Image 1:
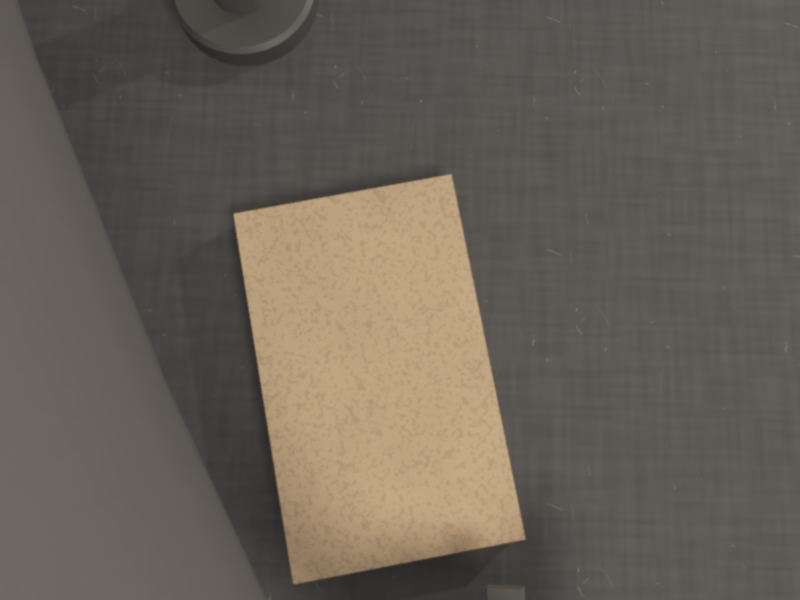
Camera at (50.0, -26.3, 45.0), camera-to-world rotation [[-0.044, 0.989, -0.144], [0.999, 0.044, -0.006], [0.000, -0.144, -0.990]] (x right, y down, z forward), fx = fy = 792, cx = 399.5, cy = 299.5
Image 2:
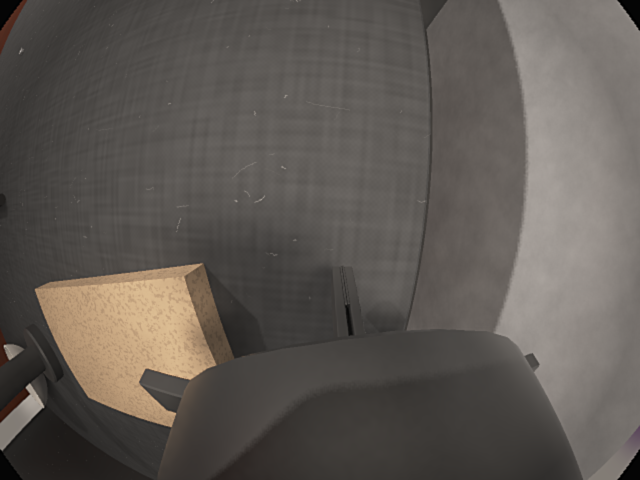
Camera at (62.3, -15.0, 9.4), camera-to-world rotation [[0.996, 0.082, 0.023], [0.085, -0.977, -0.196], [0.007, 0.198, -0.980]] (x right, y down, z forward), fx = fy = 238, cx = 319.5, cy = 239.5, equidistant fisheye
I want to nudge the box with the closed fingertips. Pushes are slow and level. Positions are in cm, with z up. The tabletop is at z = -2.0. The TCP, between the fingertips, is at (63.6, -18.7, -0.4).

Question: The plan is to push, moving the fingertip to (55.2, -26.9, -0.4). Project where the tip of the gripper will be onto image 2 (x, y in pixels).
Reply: (193, 382)

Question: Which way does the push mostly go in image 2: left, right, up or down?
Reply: left

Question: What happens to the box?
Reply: It slides, and turns clockwise by about 10° (seen from above).
